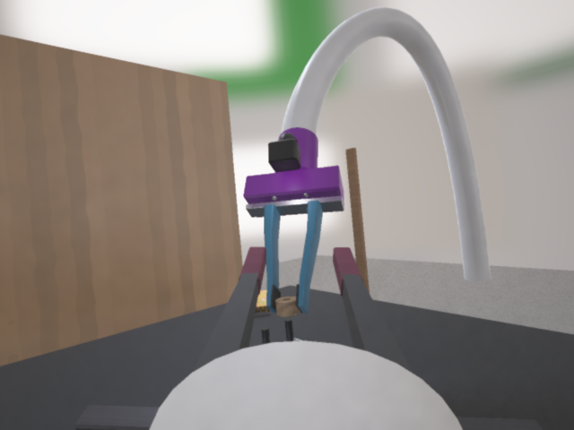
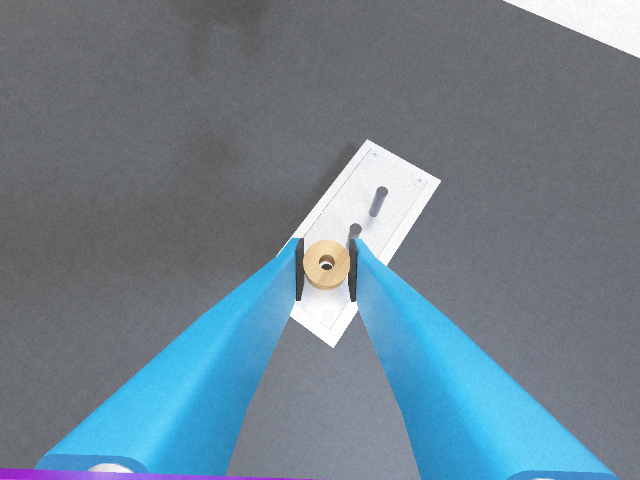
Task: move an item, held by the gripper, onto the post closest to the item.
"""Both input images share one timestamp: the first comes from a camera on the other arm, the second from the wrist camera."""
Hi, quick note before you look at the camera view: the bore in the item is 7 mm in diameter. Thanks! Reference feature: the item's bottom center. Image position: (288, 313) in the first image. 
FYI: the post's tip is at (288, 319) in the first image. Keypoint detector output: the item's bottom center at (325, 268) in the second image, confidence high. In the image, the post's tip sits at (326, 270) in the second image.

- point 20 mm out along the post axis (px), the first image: (286, 297)
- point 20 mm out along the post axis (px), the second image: (327, 259)

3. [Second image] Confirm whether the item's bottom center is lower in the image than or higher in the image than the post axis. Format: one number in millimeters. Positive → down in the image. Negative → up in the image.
1
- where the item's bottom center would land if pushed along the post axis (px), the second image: (325, 271)
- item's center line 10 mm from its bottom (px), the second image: (326, 263)

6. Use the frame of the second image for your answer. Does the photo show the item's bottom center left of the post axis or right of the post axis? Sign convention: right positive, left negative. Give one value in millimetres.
0
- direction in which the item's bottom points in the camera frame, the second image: [-0.02, 0.32, 0.95]
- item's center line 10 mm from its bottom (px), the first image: (287, 302)
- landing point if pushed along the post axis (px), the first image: (288, 319)
